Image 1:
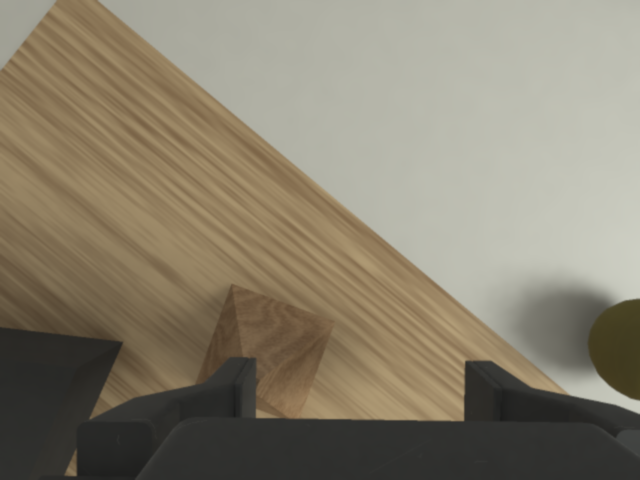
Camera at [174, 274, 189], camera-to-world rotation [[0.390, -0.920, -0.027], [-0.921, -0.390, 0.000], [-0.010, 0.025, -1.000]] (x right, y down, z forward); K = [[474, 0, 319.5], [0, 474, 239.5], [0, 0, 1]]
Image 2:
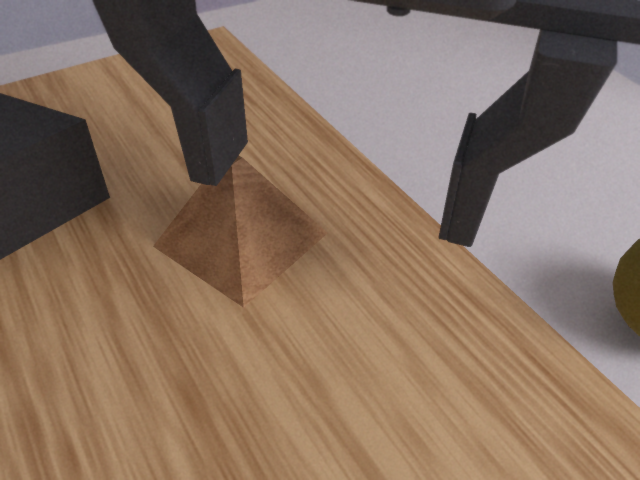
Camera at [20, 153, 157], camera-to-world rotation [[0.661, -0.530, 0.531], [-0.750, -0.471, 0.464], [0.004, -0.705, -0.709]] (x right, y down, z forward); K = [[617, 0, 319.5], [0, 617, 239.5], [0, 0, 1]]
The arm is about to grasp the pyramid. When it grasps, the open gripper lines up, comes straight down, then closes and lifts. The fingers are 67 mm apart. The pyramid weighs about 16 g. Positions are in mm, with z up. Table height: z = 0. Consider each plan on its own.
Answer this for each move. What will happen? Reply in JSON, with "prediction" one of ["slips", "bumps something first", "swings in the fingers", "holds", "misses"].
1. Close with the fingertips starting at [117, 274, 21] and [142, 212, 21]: {"prediction": "bumps something first"}
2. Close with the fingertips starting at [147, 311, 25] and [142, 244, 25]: {"prediction": "misses"}
